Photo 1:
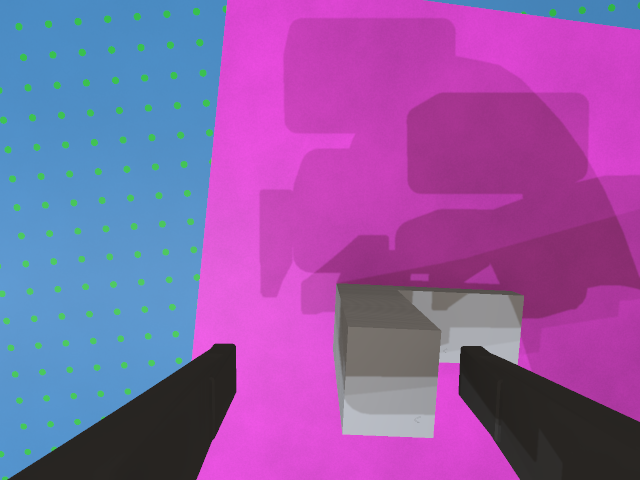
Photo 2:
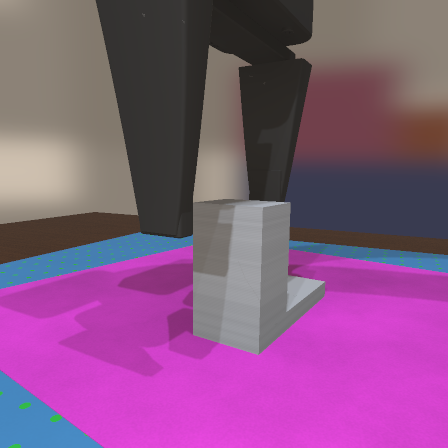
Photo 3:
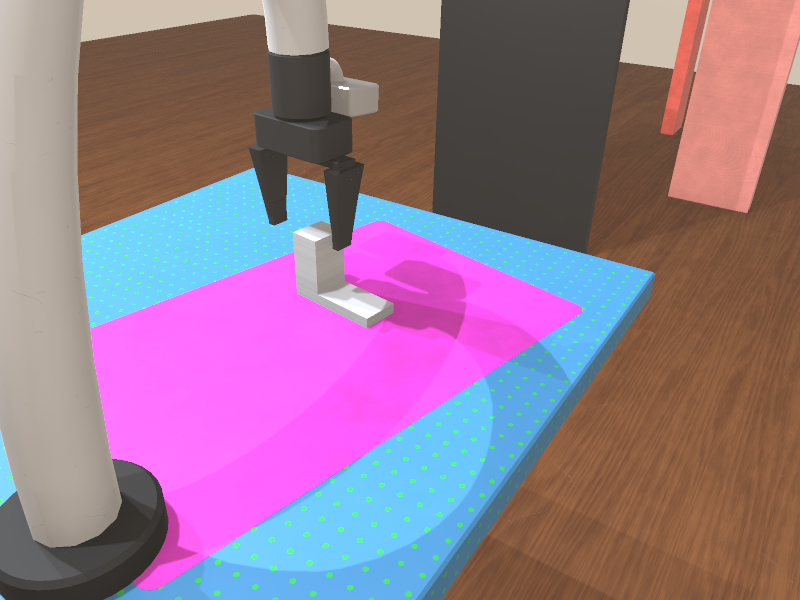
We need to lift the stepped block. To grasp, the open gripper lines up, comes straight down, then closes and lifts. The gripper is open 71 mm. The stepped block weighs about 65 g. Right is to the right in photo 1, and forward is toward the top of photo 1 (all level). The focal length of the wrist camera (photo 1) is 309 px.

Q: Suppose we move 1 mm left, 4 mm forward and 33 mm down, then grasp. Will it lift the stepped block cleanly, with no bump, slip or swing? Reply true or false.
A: true

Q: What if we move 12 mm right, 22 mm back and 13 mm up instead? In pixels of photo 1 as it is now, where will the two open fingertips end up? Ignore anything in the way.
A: (268, 466) and (518, 467)

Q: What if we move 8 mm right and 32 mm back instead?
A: (262, 463) and (478, 465)

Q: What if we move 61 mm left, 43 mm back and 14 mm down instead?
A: (82, 462) and (274, 463)

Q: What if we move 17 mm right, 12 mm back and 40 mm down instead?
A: (297, 350) and (454, 352)

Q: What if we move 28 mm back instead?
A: (238, 451) and (455, 453)

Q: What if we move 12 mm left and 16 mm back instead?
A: (198, 416) and (418, 418)

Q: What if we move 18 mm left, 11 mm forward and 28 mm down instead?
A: (210, 310) and (385, 311)
